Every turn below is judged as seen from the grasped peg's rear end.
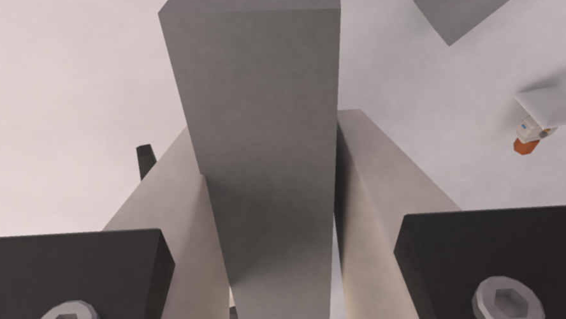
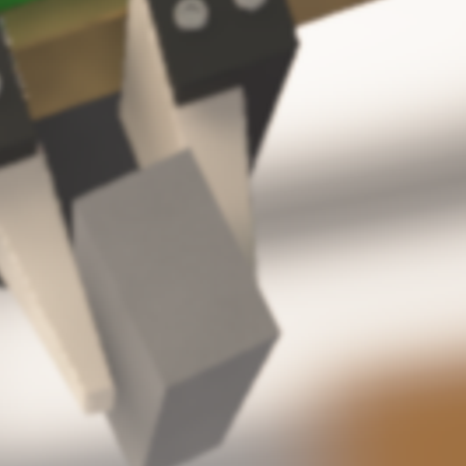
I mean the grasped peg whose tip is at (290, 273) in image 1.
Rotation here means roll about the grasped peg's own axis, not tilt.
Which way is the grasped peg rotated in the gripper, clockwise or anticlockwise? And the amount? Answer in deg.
7.1° clockwise
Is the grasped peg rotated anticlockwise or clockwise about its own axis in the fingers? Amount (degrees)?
7.1° clockwise
